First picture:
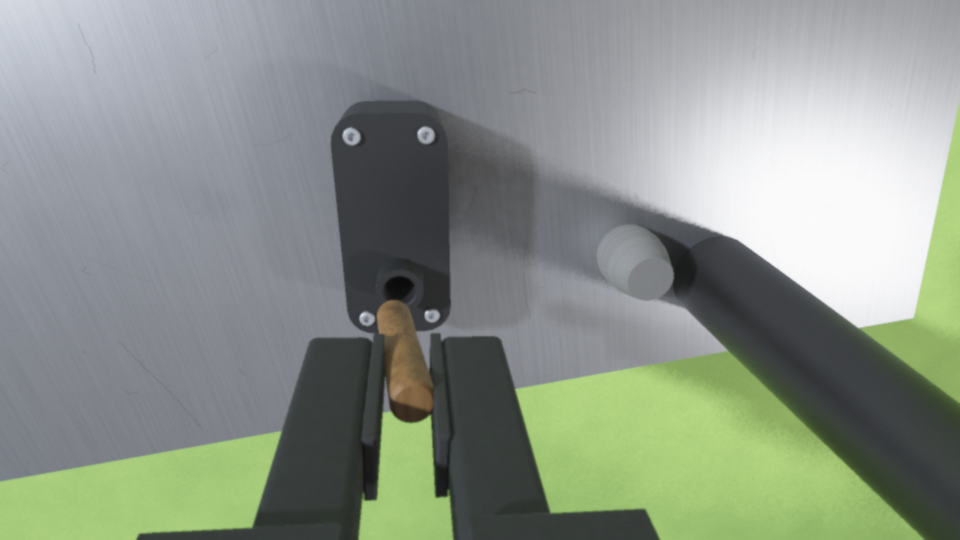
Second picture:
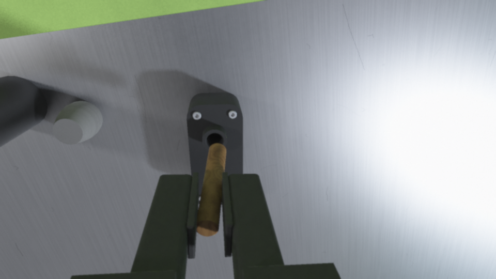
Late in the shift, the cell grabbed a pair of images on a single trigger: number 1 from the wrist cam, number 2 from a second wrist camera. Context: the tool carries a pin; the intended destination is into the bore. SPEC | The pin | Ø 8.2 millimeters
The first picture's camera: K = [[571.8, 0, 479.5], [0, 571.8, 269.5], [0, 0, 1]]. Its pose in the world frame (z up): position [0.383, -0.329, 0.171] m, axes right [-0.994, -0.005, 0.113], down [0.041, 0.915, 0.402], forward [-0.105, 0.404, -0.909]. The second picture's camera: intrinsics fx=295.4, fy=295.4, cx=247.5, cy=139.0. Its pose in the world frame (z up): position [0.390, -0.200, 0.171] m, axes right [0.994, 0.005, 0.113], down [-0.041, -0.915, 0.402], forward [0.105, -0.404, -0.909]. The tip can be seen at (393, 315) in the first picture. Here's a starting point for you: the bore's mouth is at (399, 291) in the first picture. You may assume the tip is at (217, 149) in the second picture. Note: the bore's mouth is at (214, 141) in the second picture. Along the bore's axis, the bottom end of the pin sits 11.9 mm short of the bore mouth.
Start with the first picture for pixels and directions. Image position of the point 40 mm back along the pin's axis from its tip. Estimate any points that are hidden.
(409, 384)
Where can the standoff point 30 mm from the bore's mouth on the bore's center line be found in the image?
(397, 350)
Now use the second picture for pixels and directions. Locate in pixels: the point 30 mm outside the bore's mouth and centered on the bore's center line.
(215, 170)
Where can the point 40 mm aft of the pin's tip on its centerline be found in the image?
(209, 213)
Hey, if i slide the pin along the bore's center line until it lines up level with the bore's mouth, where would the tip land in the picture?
(217, 139)
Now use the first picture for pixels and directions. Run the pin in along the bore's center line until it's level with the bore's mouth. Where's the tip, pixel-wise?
(394, 294)
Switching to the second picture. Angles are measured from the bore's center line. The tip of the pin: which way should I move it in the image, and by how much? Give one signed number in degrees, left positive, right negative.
6°
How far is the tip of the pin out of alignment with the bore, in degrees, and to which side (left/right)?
6 degrees, right
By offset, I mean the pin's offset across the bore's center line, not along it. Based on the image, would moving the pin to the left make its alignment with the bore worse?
No
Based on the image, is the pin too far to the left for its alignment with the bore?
No
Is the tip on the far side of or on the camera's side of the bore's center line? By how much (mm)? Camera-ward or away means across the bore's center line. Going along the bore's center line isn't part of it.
camera's side, 0.8 mm
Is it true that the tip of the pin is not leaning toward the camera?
No
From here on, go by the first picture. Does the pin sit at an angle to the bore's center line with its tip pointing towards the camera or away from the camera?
away
